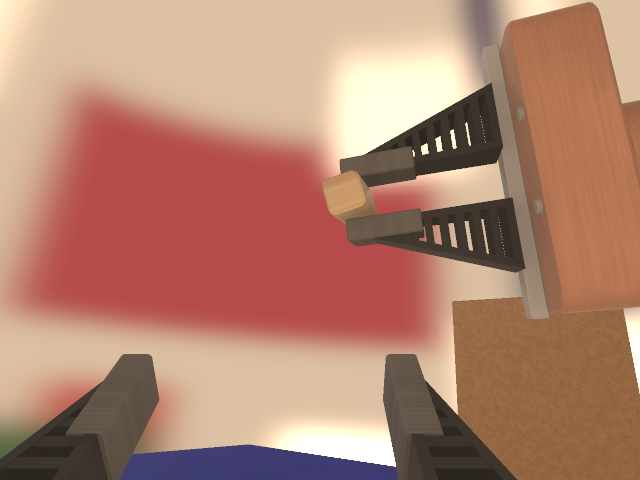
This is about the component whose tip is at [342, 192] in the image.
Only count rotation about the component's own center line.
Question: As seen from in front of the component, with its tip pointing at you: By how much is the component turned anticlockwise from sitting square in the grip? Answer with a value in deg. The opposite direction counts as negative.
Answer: 10
